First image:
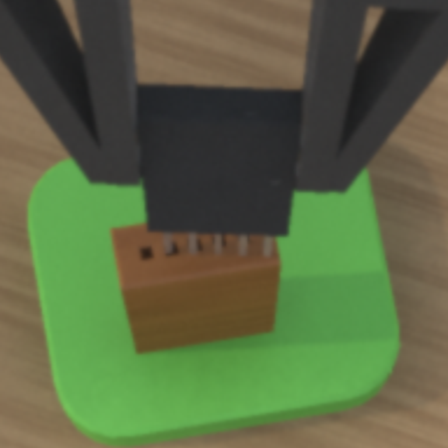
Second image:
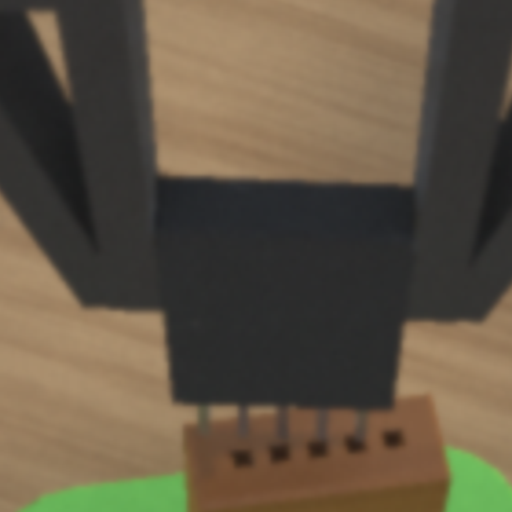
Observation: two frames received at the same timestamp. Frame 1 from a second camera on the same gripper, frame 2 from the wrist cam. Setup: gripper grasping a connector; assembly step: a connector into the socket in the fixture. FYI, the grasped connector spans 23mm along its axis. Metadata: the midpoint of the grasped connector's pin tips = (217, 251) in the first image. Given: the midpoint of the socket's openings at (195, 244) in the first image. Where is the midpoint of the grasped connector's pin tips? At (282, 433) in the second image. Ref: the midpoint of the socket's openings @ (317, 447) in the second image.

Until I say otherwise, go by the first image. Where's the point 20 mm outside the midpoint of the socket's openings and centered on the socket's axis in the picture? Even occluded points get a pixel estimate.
(188, 139)
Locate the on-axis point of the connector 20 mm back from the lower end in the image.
(219, 125)
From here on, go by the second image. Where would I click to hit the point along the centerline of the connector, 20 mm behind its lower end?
(285, 240)
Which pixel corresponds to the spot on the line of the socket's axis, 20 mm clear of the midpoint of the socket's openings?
(334, 226)
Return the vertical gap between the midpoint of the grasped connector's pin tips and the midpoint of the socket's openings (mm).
0.3 mm
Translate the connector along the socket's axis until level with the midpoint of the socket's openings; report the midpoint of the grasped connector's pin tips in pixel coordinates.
(282, 435)
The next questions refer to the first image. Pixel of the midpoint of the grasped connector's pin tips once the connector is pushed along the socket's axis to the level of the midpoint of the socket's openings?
(217, 252)
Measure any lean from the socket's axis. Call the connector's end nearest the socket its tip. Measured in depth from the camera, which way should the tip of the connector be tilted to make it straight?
Away from the camera
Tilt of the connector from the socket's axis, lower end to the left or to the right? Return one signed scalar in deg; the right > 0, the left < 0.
-1
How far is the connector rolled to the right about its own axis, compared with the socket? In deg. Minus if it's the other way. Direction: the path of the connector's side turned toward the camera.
-11
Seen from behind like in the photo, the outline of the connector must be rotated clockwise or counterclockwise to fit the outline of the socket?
counterclockwise
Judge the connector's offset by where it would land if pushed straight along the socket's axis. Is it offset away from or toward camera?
Toward
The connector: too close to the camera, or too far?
Too close
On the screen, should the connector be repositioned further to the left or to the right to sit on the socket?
It should be repositioned further to the left.
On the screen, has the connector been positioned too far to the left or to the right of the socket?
It has been positioned too far to the right.
